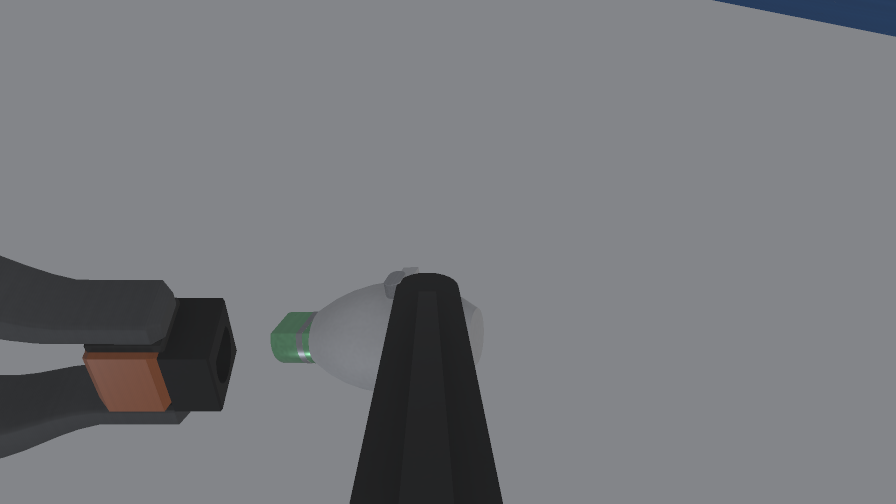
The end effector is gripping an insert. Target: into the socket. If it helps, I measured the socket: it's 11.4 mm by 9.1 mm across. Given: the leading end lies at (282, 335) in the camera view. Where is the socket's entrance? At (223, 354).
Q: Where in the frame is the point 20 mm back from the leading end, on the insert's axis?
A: (378, 336)
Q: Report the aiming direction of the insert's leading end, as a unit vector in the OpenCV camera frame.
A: [-0.96, 0.03, 0.27]
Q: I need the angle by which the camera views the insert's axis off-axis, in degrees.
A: 62.6
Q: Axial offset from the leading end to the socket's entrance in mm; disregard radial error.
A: 12 mm
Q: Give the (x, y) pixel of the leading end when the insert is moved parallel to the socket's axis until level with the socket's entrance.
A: (221, 335)
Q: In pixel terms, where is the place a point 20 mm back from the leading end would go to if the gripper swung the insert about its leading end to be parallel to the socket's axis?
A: (385, 336)
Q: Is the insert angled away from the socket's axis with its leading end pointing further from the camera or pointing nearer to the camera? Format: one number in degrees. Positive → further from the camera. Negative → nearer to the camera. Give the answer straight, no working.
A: 17.1
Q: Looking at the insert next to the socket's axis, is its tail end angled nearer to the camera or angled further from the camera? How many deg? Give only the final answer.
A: 17.1 deg nearer
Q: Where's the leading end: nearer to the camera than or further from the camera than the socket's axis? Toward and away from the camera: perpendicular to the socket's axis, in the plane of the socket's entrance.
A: nearer
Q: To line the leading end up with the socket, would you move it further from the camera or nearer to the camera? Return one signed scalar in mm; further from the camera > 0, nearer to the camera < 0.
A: 2
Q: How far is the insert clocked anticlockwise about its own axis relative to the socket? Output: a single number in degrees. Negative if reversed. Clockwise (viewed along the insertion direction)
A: -17.9
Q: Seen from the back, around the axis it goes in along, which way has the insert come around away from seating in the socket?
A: Clockwise
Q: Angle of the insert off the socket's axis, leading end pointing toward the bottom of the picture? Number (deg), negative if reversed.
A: -0.2
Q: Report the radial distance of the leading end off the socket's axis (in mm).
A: 4
